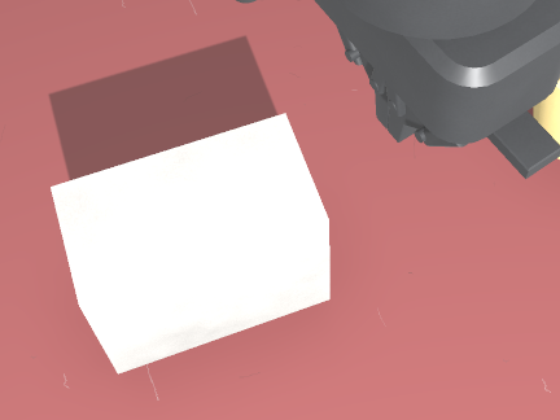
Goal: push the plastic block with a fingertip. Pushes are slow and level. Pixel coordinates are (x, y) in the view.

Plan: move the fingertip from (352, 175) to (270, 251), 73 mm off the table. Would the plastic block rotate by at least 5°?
Yes.
